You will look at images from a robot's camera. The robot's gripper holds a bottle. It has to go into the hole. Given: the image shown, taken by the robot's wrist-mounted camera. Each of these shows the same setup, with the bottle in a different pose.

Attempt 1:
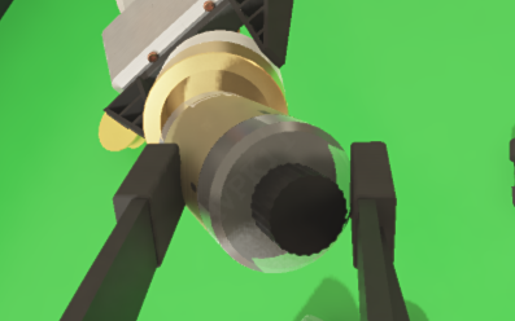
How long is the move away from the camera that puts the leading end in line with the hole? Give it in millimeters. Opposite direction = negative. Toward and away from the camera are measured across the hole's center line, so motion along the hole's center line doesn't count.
-3
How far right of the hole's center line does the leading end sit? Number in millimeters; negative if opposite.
+1
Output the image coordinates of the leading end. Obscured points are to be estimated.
[214, 148]
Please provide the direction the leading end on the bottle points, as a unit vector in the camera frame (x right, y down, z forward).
[-0.45, -0.21, 0.87]

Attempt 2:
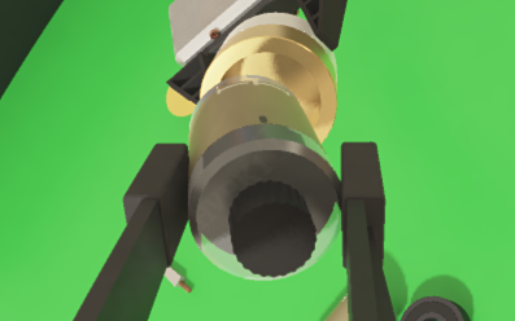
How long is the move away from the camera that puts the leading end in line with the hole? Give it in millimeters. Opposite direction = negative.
+1
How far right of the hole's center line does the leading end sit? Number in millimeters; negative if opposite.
-4
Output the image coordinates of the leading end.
[247, 130]
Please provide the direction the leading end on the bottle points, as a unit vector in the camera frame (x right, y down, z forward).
[-0.20, -0.37, 0.91]

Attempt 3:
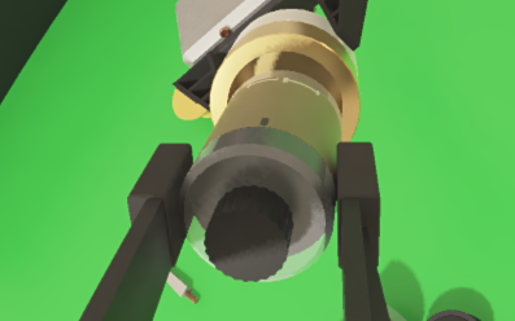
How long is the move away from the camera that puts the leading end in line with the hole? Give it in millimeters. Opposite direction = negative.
-2
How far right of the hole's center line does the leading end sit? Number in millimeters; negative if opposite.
+1
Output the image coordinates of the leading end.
[283, 124]
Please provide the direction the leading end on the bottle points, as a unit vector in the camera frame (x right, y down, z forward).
[0.04, -0.41, 0.91]

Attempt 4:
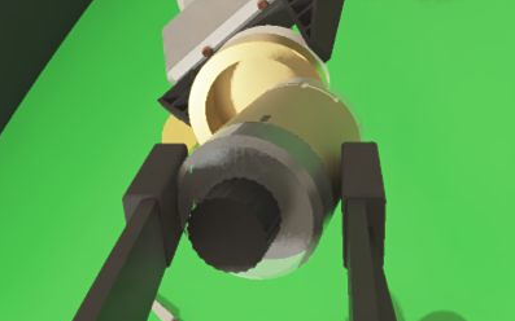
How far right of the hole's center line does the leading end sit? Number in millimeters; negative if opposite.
+18
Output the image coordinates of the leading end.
[307, 133]
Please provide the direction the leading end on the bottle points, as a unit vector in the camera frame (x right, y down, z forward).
[0.20, -0.34, 0.92]

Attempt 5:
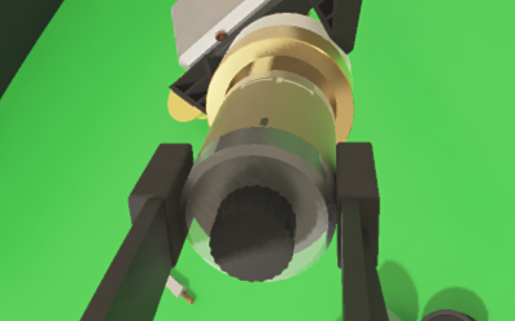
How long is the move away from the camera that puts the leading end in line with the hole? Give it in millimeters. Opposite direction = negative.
0
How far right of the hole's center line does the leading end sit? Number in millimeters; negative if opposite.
0
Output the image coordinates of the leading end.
[276, 124]
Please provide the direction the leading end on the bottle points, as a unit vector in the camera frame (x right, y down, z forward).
[0.00, -0.41, 0.91]

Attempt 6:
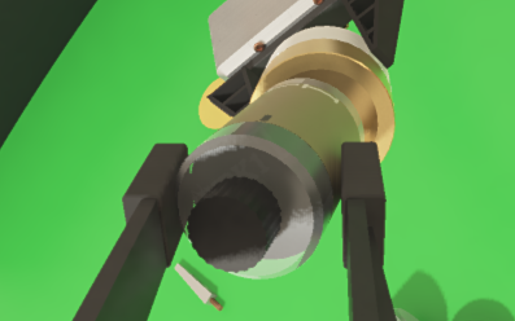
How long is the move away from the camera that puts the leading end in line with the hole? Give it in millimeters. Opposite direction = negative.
+1
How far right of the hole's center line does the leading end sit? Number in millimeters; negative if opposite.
-4
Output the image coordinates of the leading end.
[307, 134]
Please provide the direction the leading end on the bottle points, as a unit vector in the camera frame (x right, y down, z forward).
[0.20, -0.33, 0.92]
